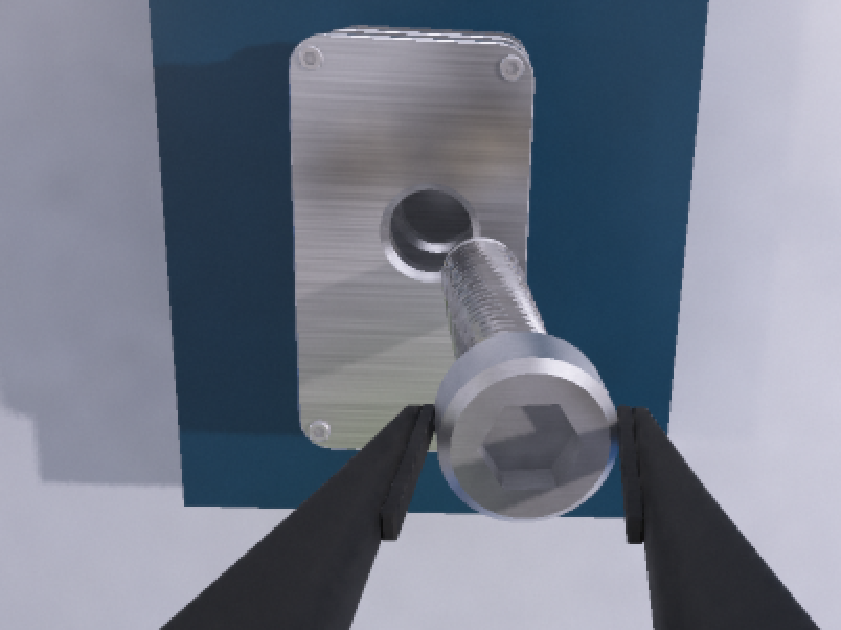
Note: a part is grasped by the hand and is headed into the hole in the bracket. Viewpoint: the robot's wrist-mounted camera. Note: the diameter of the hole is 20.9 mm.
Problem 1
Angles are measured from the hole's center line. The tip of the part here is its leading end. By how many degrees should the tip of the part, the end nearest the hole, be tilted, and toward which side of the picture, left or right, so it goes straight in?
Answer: 6° to the right
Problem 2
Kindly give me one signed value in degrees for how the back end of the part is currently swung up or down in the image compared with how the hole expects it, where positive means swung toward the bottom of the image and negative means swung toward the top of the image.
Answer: +3°
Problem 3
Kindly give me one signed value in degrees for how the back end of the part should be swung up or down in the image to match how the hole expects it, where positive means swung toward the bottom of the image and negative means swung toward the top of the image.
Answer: -3°
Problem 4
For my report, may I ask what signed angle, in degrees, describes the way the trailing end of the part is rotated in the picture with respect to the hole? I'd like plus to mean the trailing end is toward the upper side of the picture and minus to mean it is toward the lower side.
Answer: -3°
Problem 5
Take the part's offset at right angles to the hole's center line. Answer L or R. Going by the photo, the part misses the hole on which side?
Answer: R
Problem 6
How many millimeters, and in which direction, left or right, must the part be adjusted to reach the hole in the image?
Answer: 12 mm, left
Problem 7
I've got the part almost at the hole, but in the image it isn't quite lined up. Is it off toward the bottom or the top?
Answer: bottom
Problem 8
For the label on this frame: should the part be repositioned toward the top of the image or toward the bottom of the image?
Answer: Top
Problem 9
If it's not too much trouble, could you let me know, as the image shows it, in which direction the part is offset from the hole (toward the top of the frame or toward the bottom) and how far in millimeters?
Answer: Toward the bottom of the frame, 10 mm
